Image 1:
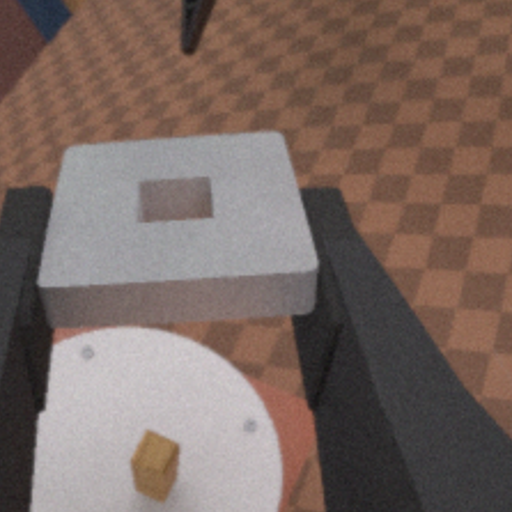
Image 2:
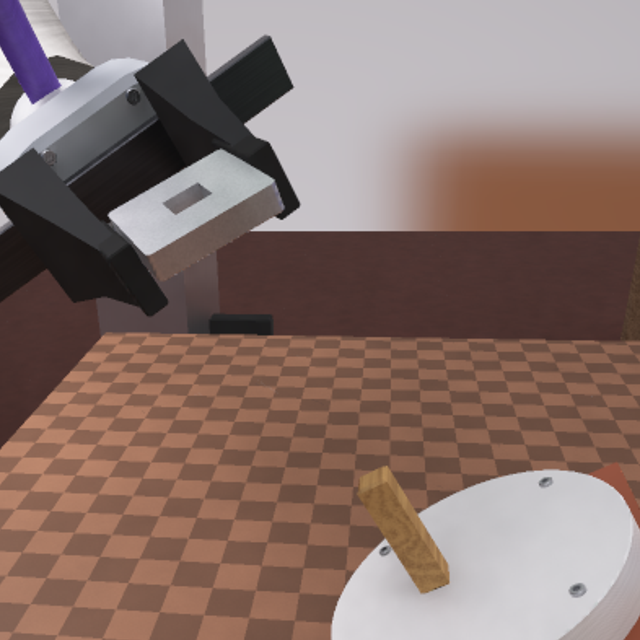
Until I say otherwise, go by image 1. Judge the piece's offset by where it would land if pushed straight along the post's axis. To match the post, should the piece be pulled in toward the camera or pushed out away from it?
Pulled in
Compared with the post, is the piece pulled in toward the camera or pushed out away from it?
Pushed out
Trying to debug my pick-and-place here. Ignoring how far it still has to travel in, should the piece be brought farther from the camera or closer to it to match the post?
Closer
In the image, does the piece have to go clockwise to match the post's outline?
Yes.
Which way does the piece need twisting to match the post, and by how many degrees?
Clockwise, 27°
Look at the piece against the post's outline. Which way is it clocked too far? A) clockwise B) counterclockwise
B
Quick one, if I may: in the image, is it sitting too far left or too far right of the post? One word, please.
right
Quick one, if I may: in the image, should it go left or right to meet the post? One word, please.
left
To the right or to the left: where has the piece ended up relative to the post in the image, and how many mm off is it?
To the right, 4.3 mm
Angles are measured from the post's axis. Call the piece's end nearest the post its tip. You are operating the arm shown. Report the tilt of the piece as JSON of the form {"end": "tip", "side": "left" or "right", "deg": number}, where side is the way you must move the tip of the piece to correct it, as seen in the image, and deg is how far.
{"end": "tip", "side": "left", "deg": 5}
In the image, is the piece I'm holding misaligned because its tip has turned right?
Yes
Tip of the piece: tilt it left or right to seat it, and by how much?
Left by 5°
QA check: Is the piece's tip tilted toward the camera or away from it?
The tip is tilted 21° toward the camera.
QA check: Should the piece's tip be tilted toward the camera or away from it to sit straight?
The tip should be tilted 21° away from the camera.
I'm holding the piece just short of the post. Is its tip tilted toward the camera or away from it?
Toward the camera.
